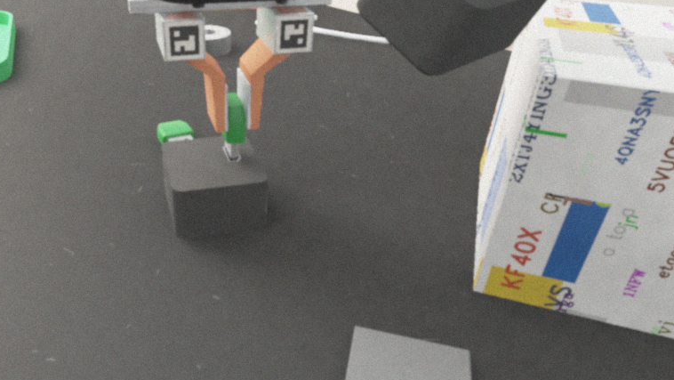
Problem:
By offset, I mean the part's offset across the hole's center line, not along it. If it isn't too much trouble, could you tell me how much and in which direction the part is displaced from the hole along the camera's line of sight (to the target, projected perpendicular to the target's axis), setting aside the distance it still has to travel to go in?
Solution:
2.5 mm toward the camera

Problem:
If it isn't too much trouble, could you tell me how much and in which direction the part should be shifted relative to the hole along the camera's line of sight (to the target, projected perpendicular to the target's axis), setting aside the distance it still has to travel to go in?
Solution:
2.5 mm away from the camera
